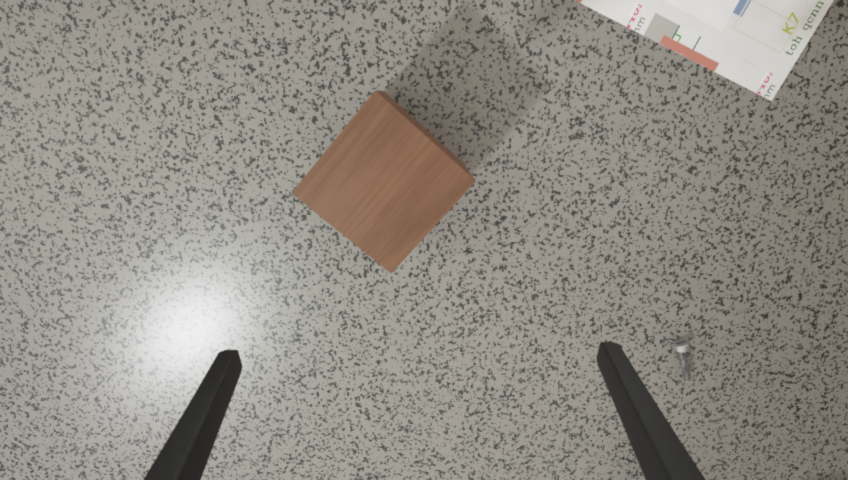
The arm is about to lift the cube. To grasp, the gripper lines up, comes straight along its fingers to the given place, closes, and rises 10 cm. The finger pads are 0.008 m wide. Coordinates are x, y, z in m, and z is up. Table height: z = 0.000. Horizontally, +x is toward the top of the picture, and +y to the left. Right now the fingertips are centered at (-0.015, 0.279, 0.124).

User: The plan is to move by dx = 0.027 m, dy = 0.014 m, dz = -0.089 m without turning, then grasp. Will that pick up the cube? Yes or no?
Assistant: Yes

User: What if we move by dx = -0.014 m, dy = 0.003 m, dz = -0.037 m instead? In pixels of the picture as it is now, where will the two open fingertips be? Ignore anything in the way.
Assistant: (272, 339) and (545, 333)

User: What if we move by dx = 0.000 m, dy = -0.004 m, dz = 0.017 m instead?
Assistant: (234, 397) and (643, 388)
